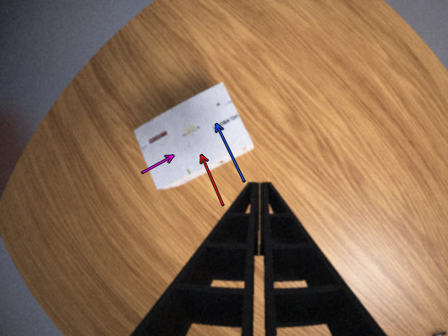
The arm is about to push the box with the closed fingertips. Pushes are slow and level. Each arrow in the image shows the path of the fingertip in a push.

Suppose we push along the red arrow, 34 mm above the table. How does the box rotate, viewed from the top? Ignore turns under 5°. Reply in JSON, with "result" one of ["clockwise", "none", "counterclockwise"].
{"result": "none"}
